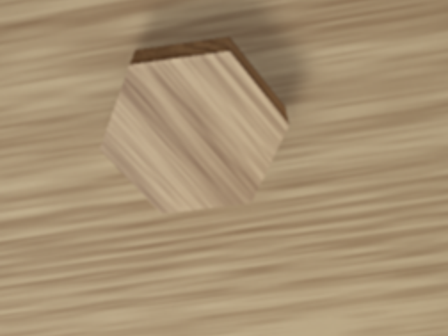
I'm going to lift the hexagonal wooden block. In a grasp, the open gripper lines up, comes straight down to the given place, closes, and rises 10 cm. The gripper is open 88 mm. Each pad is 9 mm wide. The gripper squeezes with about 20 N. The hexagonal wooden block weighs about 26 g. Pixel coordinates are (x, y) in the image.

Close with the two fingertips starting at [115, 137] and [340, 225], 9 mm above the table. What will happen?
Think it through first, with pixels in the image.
Way in: a finger hits the hexagonal wooden block at [107, 132].
Answer: A finger hits the hexagonal wooden block on the way in.
